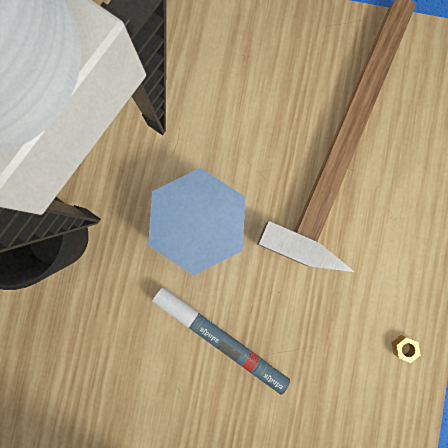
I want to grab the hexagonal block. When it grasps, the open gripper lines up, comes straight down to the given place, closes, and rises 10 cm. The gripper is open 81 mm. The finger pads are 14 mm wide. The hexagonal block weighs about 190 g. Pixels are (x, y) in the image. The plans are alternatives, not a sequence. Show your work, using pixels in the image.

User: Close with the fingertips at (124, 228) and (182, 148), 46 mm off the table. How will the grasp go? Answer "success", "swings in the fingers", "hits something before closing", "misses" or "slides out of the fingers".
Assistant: Way in: clear.
Between the pads: nothing. They close 5 mm short of it.
Answer: misses

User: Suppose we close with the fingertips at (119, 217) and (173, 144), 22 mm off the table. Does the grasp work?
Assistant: Way in: clear.
Between the pads: nothing. They close 7 mm to the side of it.
Answer: No
